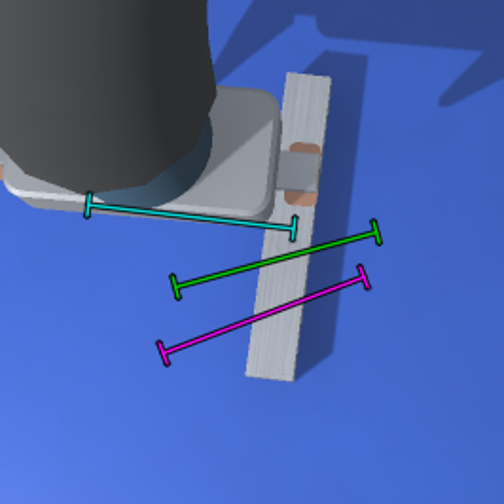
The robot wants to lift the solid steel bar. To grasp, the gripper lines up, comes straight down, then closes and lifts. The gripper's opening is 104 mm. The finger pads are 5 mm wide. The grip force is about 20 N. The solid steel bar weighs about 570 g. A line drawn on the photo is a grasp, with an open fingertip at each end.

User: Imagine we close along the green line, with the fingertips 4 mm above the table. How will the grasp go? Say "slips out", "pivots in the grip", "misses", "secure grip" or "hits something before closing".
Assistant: pivots in the grip
